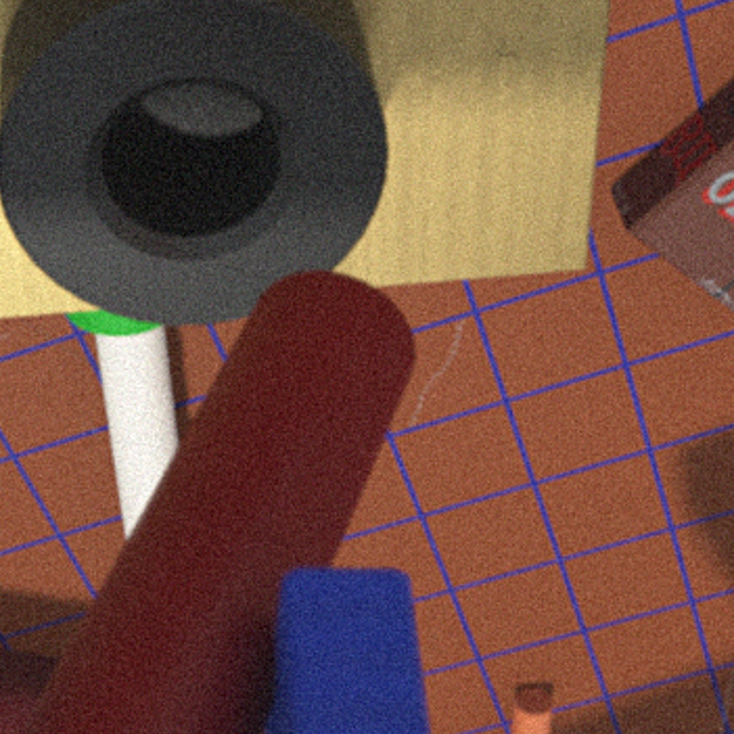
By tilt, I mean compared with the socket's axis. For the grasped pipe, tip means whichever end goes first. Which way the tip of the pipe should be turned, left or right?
It should be turned to the left.
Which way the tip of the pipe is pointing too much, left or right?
It points too much to the right.
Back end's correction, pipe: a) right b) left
a
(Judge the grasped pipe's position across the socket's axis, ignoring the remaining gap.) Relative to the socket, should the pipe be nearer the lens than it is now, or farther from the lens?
Farther
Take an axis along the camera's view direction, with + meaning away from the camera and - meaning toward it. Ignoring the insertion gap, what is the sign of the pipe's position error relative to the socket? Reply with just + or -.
-
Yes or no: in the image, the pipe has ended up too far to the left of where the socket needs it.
No
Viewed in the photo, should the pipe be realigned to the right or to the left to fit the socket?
Left
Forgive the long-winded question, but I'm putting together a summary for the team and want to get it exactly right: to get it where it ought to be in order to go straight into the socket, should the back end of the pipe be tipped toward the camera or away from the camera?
Away
